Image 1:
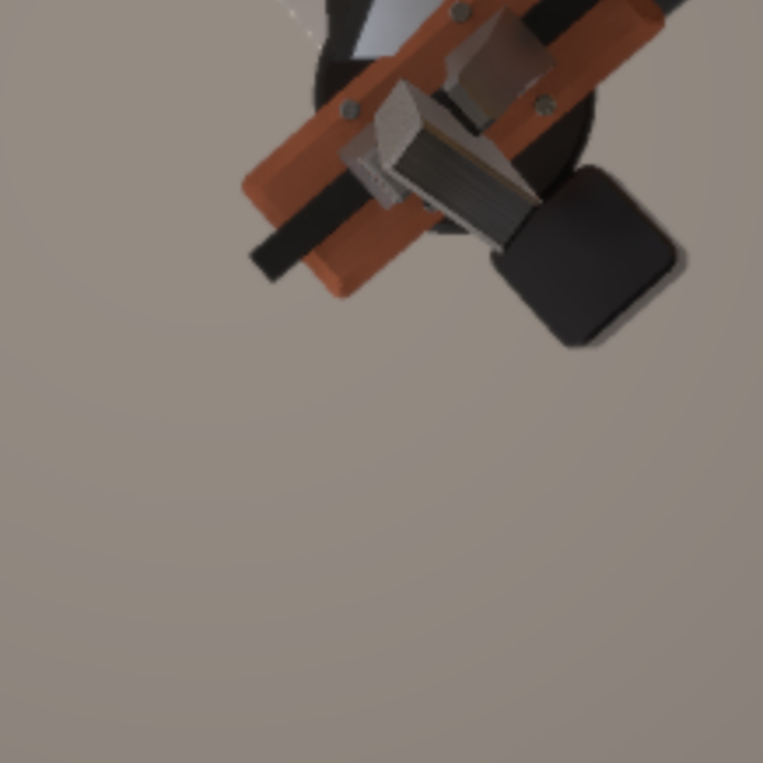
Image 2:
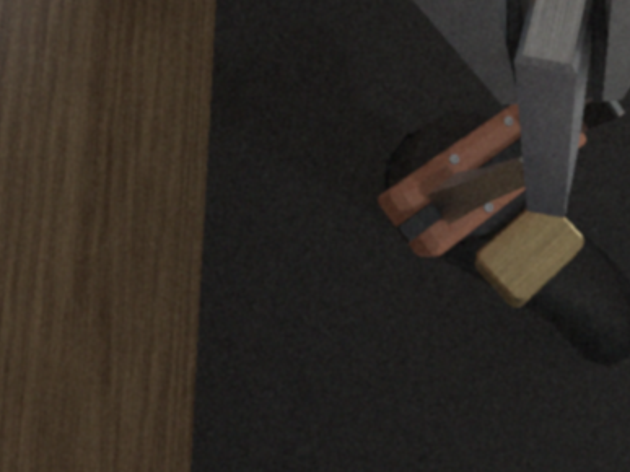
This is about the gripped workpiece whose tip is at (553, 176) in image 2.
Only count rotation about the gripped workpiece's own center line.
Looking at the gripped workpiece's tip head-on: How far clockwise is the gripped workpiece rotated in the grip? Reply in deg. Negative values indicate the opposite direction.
-12.4
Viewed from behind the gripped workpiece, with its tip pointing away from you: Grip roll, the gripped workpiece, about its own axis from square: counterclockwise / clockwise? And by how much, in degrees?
12.4° clockwise
